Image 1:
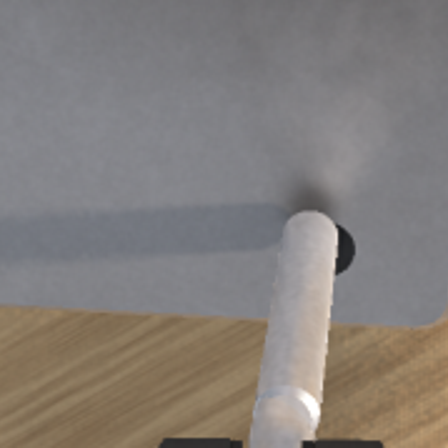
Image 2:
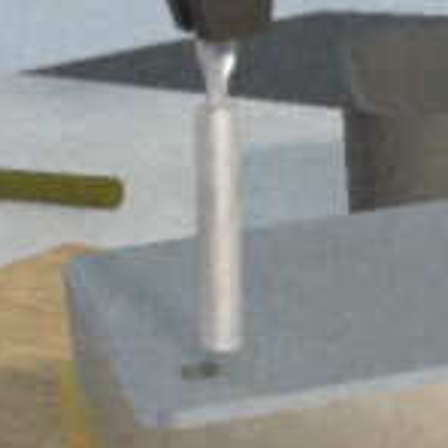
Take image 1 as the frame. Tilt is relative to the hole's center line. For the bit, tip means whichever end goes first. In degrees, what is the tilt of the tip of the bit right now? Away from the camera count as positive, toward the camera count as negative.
+5°
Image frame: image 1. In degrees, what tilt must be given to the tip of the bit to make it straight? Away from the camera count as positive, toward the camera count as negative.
-5°
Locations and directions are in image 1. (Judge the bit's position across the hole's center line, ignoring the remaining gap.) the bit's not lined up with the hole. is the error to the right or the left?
to the left
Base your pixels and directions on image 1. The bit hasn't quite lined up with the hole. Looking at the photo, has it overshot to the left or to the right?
It has overshot to the left.
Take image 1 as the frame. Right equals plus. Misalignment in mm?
-1.1 mm
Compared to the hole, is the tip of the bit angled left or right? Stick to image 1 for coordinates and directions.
Right.
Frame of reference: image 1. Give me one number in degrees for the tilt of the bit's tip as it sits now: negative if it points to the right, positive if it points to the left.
-2°
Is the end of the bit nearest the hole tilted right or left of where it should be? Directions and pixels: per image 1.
right
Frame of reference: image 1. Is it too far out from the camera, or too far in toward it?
Too far in toward the camera, 2.6 mm.
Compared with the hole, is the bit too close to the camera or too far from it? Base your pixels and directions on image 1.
Too close
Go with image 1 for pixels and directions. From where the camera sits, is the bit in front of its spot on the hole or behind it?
in front
